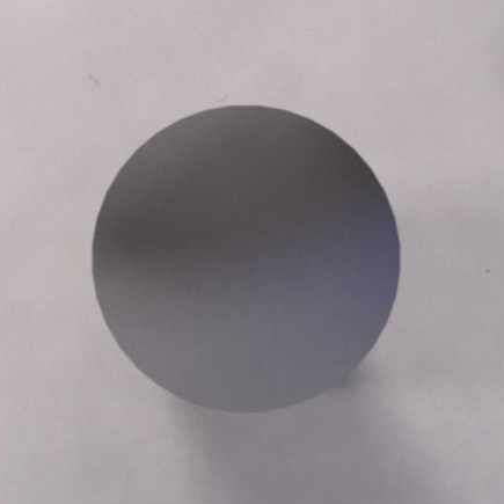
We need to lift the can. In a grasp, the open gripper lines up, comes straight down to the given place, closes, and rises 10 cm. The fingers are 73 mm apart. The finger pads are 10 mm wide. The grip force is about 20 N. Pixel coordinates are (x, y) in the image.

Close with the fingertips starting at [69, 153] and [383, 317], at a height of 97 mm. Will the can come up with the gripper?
Yes.
